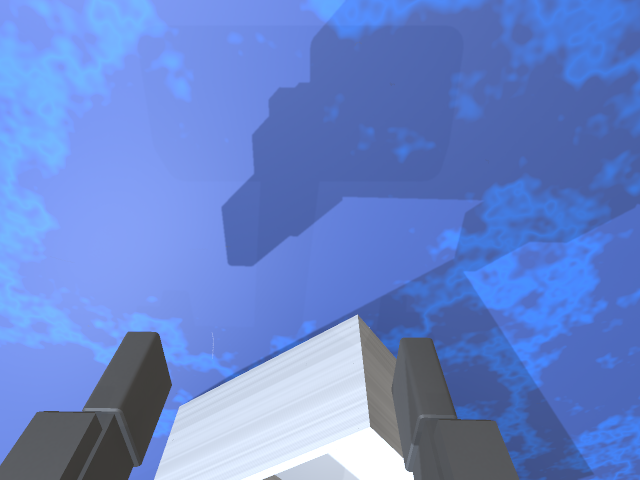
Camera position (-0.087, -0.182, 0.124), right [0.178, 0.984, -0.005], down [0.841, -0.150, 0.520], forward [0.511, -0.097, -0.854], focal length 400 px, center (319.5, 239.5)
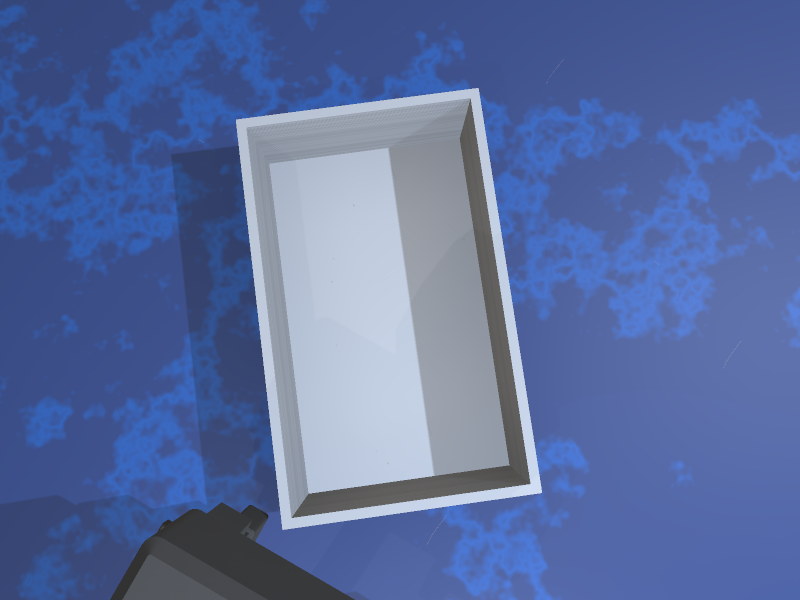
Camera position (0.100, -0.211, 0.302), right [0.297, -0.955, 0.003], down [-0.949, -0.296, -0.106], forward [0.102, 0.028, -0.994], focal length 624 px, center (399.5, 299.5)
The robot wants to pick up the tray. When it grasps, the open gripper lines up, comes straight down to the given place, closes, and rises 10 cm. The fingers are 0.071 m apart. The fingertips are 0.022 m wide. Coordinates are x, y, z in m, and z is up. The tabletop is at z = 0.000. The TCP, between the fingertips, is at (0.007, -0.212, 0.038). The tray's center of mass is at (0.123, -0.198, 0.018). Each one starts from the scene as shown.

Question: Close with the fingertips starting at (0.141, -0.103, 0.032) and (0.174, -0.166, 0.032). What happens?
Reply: It's held firmly, and lifts cleanly.

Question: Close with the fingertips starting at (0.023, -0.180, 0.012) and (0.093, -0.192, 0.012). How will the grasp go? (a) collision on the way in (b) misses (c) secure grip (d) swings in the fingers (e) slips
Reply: c

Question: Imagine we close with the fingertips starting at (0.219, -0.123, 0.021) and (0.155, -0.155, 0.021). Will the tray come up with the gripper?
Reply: Yes.

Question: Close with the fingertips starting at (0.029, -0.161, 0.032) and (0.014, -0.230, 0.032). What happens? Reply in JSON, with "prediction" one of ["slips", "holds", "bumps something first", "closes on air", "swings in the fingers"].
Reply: {"prediction": "slips"}

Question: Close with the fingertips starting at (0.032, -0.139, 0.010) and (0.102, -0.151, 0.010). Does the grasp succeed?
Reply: No.

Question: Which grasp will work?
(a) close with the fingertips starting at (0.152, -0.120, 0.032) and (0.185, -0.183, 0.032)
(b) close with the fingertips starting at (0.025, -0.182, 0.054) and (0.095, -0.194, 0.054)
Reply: (a)

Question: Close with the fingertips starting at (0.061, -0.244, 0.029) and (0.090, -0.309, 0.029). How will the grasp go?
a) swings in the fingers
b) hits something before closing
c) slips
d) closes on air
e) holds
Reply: b

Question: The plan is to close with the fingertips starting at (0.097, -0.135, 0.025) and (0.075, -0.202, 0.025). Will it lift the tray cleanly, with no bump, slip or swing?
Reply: Yes.

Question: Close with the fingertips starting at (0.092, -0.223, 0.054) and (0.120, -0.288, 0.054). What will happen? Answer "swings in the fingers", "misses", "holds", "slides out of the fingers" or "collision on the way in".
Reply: misses
